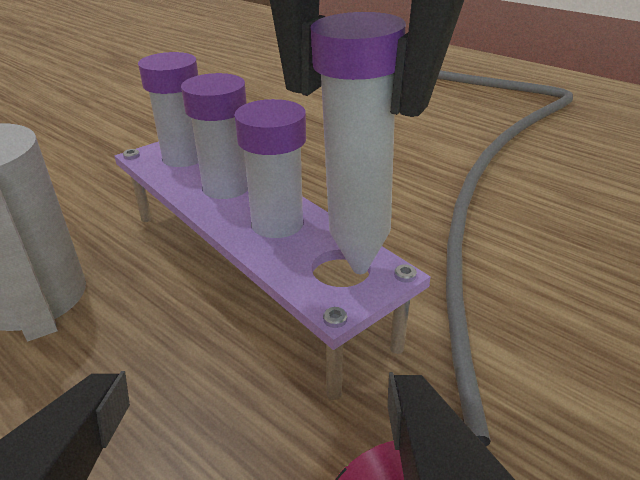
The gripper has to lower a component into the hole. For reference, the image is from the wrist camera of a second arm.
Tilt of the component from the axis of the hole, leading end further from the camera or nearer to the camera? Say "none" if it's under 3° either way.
none

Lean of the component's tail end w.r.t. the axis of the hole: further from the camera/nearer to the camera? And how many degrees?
Nearer, 1°

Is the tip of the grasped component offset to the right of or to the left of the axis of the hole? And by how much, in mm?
Right, 6.1 mm

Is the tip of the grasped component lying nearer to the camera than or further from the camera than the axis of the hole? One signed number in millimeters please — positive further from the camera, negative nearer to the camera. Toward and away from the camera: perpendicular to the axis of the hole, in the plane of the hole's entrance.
-0.9

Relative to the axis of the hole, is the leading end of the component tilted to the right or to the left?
Right

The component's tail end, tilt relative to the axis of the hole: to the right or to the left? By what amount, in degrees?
Left, 3°

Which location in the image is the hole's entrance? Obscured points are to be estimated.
(340, 267)

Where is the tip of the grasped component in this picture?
(360, 269)

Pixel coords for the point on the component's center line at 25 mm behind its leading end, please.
(359, 202)

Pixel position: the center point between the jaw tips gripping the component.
(355, 99)

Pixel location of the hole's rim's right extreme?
(370, 268)

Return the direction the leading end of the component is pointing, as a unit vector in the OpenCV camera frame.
[0.05, 0.80, 0.60]

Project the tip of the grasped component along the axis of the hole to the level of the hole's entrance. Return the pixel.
(360, 270)
